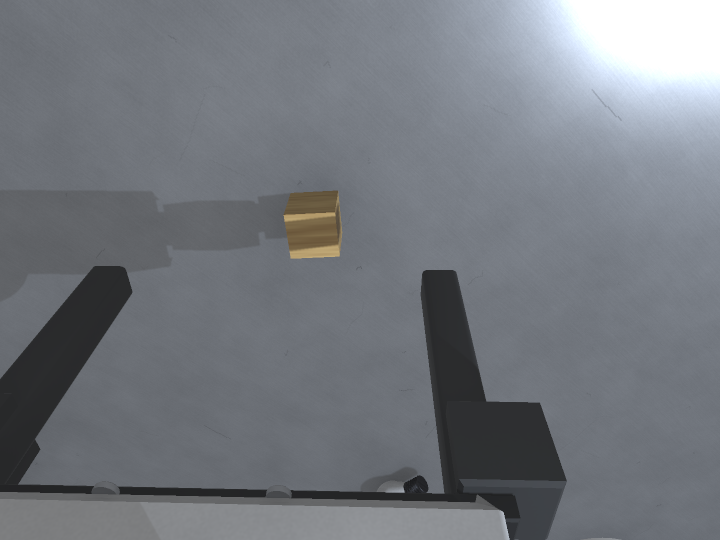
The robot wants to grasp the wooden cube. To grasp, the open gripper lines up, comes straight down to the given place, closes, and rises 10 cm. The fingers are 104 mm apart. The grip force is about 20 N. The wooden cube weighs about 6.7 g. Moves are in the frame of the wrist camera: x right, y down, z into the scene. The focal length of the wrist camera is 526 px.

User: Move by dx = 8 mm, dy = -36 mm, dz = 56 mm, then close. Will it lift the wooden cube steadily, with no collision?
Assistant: Yes.
